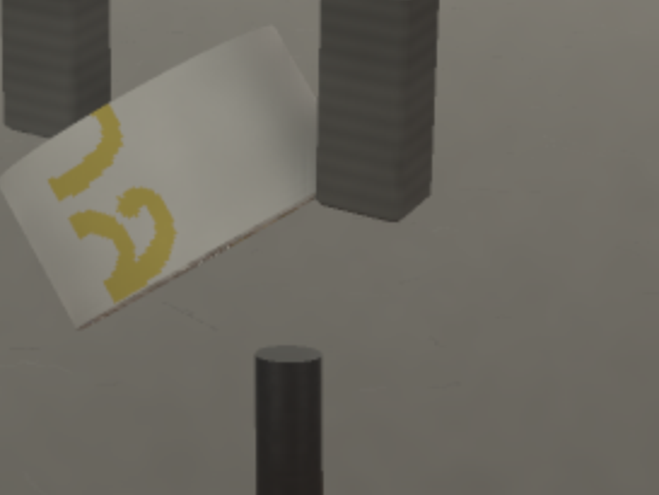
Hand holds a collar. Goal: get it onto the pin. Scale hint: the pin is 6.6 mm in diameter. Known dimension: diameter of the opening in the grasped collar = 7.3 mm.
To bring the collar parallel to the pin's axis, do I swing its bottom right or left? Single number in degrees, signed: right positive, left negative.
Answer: -29
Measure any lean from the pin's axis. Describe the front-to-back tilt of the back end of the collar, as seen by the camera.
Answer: Leaning away from the camera
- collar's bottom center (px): (218, 252)
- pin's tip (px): (288, 353)
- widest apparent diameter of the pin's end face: 67 px
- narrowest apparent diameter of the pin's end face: 17 px
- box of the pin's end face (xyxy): [254, 345, 321, 362]
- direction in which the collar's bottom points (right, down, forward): [0.49, 0.86, -0.18]
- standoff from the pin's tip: 10.3 mm
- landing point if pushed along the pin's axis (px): (219, 356)
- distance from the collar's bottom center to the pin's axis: 6.8 mm
